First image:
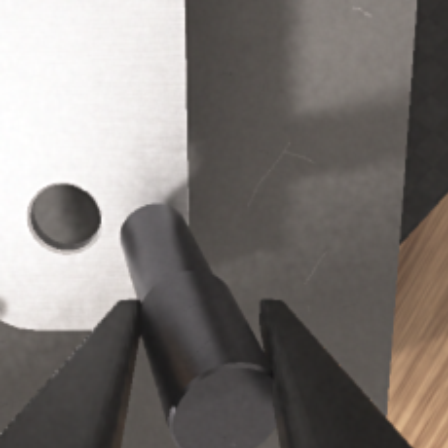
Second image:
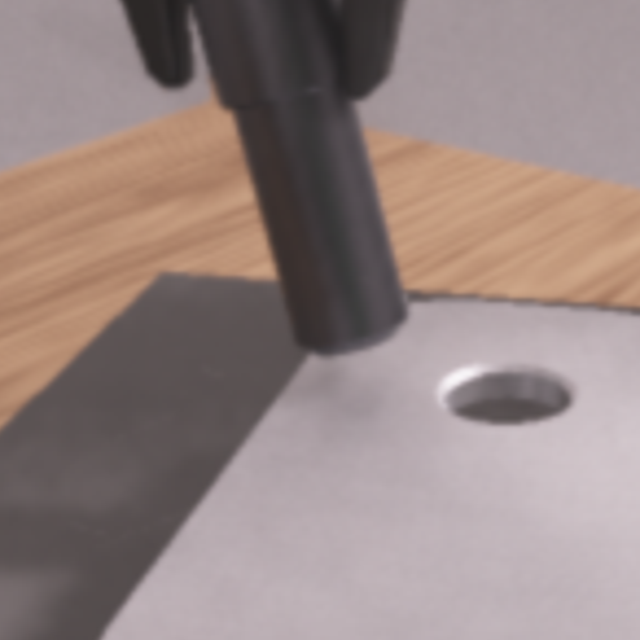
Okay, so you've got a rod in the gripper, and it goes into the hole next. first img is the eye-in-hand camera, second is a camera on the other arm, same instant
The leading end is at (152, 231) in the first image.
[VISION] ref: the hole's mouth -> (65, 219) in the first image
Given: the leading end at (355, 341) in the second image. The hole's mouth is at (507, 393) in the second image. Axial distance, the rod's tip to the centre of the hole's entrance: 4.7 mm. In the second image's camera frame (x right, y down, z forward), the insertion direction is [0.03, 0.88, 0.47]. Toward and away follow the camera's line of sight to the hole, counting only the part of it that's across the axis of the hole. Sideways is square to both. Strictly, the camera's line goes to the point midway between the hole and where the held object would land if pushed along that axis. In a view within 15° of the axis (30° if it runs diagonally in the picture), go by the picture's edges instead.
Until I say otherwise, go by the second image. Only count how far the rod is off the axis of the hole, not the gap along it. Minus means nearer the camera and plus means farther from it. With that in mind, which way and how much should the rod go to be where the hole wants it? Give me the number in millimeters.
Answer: -6.2 mm

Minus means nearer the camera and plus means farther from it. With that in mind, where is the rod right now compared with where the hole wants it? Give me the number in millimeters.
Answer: +6.2 mm

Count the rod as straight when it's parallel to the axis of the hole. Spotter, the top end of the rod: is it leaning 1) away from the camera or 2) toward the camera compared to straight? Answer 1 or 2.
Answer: 1

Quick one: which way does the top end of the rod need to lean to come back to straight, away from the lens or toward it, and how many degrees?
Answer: Toward the lens, 10°

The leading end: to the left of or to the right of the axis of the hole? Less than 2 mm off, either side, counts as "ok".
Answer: Left

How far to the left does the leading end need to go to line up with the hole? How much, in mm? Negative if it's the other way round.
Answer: -18.5

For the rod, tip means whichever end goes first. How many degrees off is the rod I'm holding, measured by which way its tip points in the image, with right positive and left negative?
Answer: 12°

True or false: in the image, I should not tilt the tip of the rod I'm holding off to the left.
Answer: False
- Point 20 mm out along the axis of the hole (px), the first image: (46, 255)
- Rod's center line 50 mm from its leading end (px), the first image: (214, 381)
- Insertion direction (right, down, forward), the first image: [0.00, -0.28, 0.96]
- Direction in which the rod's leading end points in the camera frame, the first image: [-0.25, -0.38, 0.89]
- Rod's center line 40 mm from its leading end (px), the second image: (270, 19)
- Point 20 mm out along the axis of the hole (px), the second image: (506, 239)
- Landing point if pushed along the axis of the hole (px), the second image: (357, 375)
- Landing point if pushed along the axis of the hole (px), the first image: (153, 223)

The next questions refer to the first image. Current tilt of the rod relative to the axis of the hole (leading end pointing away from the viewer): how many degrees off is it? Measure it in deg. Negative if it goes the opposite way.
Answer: -1
